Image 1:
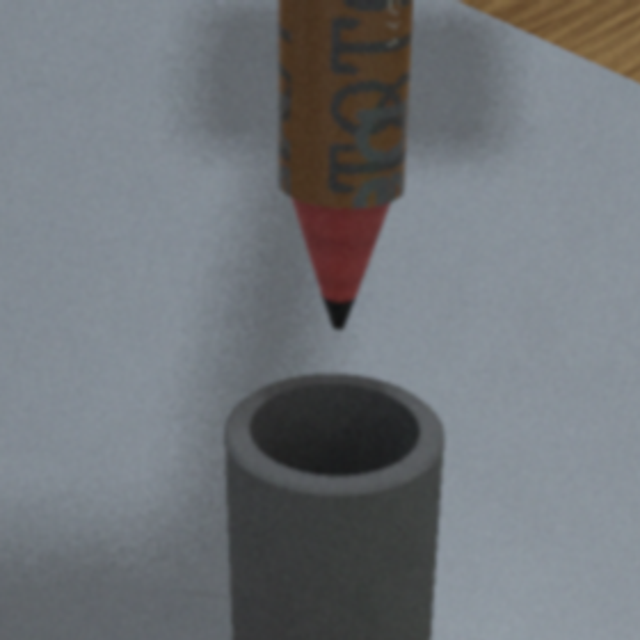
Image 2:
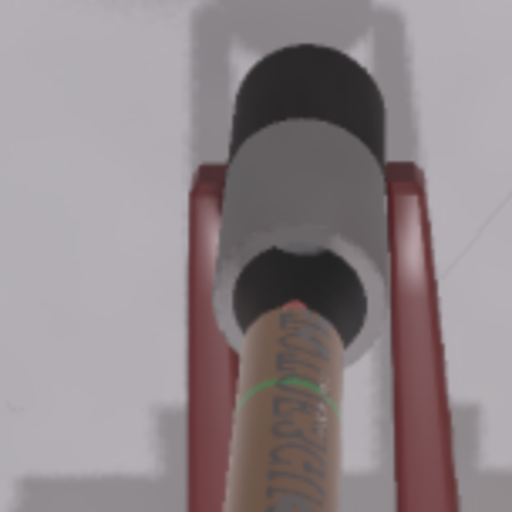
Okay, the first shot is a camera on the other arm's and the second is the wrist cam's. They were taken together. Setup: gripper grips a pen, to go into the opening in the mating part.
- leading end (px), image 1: (338, 327)
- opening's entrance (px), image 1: (335, 427)
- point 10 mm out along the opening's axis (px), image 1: (336, 331)
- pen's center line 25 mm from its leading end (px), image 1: (344, 44)
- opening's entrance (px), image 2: (299, 304)
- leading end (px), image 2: (296, 303)
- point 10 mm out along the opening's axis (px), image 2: (297, 347)
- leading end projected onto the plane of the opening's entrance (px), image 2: (298, 269)
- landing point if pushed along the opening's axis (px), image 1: (337, 402)
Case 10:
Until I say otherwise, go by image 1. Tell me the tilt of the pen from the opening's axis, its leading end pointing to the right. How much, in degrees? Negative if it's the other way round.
0
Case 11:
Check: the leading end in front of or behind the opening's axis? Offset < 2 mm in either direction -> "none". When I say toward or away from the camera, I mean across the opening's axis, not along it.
behind
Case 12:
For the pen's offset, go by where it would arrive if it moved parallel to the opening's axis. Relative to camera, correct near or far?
Near
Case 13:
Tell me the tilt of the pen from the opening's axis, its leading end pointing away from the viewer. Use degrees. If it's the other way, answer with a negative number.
-5
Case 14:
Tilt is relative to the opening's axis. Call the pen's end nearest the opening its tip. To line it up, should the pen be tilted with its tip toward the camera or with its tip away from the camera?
Tilt it 5° with its tip away from the camera.
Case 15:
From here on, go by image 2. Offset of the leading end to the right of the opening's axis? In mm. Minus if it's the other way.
-0.4
